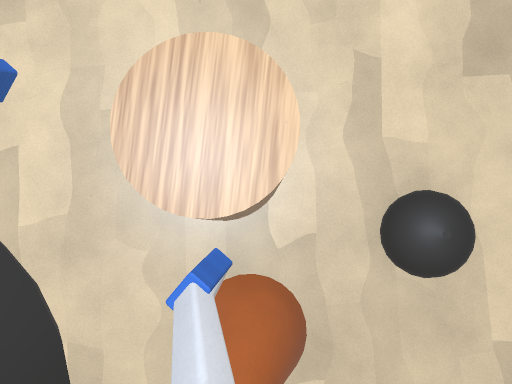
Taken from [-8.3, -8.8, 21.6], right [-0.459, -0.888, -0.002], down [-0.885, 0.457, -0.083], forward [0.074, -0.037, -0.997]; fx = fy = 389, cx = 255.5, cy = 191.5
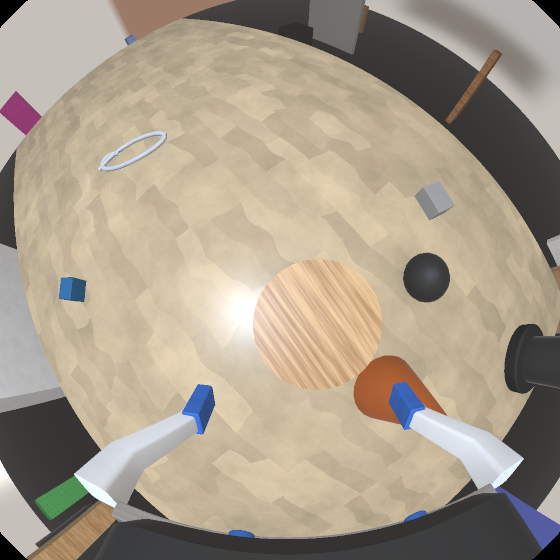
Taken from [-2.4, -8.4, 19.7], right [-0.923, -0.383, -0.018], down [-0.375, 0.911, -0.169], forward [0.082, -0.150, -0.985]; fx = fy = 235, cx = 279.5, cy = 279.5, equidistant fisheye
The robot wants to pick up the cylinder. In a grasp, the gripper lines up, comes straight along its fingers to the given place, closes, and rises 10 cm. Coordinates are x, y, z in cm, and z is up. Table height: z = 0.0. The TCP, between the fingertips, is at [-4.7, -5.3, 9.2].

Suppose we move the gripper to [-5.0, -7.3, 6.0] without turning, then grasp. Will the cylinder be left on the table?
No

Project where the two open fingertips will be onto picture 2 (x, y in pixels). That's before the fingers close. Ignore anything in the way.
[246, 351] and [385, 349]

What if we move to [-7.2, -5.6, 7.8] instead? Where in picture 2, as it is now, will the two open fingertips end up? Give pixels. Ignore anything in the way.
[268, 402] and [416, 391]

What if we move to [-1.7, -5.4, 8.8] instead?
[167, 364] and [337, 372]

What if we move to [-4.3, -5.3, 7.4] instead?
[217, 382] and [372, 382]

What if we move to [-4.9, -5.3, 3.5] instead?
[241, 372] and [359, 371]

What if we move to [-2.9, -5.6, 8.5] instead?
[189, 369] and [358, 374]

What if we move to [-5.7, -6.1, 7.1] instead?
[247, 379] and [395, 374]

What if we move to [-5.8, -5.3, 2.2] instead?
[255, 373] and [364, 371]

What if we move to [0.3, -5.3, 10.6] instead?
[116, 350] and [298, 368]
